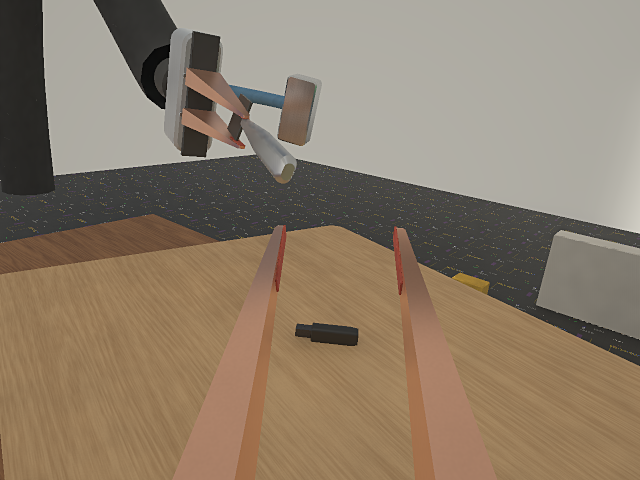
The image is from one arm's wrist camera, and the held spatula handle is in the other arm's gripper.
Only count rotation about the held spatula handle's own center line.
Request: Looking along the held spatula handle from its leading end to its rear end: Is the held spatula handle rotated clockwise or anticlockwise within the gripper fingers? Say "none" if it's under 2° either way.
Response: clockwise
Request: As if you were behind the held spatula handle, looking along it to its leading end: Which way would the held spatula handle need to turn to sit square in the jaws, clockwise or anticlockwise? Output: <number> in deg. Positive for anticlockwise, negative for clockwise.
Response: -13.3
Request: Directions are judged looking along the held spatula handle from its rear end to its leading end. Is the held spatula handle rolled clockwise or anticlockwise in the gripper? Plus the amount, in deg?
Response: anticlockwise, 13.3°
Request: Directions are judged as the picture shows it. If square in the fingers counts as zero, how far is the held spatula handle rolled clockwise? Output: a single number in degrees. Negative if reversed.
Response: 13.3
